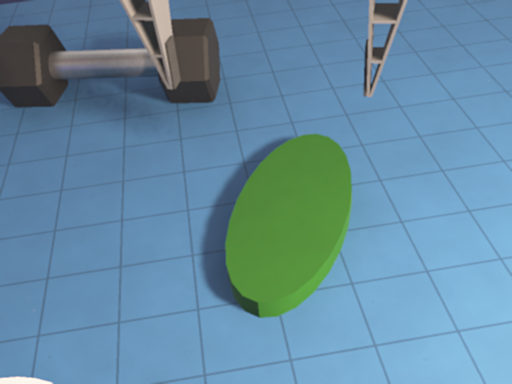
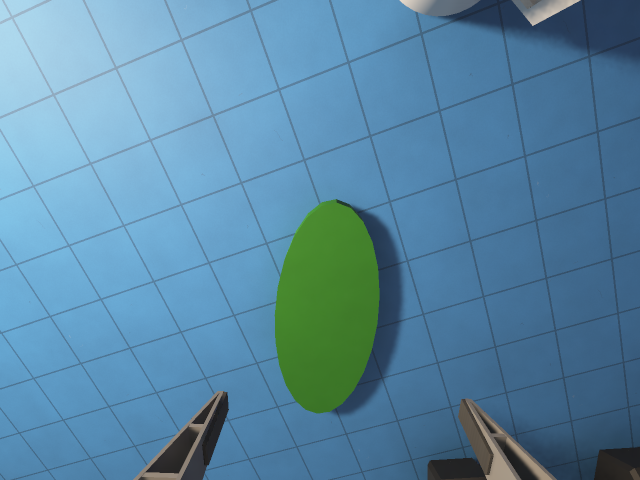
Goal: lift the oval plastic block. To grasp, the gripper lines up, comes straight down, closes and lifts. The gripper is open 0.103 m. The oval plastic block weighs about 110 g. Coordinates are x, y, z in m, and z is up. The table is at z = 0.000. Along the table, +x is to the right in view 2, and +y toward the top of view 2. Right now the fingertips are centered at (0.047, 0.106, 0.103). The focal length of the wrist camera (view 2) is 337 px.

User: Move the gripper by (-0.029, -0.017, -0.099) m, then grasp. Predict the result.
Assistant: A finger hits the oval plastic block on the way in.
